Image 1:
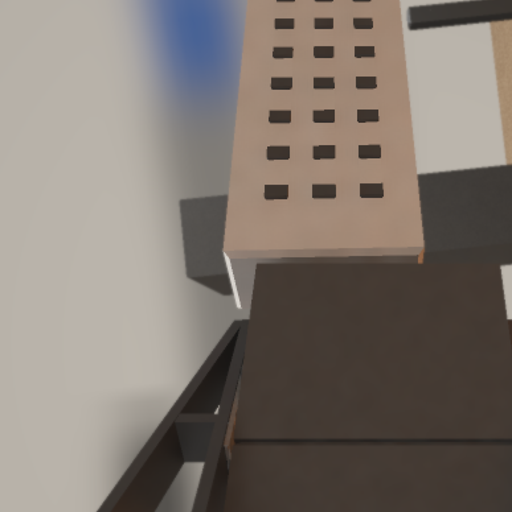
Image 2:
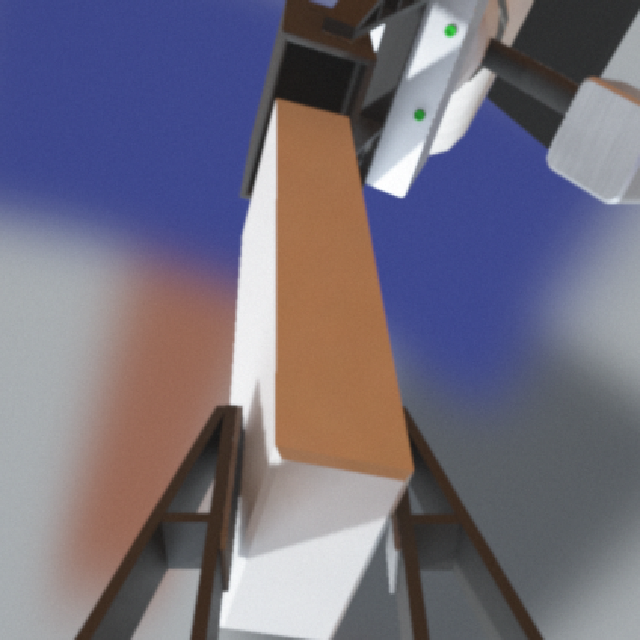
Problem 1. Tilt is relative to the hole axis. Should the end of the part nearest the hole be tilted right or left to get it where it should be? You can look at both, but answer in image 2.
right

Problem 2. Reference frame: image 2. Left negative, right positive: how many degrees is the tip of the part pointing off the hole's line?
-2°

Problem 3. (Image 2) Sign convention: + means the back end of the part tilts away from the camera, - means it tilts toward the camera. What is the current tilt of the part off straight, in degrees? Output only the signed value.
+3

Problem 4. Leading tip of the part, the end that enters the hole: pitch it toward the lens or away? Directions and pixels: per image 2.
Away

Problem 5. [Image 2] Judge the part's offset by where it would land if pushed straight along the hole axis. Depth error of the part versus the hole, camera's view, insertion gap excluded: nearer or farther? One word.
farther

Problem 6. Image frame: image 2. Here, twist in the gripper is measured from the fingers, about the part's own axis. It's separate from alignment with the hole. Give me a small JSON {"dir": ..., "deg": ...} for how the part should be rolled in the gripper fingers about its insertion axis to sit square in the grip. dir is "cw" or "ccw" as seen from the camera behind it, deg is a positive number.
{"dir": "ccw", "deg": 15}

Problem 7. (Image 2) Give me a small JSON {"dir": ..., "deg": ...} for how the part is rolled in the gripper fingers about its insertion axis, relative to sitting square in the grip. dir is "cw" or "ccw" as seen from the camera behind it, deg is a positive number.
{"dir": "cw", "deg": 15}

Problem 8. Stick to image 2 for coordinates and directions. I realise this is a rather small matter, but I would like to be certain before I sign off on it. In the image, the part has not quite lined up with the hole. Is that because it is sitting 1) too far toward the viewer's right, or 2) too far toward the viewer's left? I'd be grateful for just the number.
2

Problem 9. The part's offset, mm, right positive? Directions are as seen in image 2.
-2.8 mm
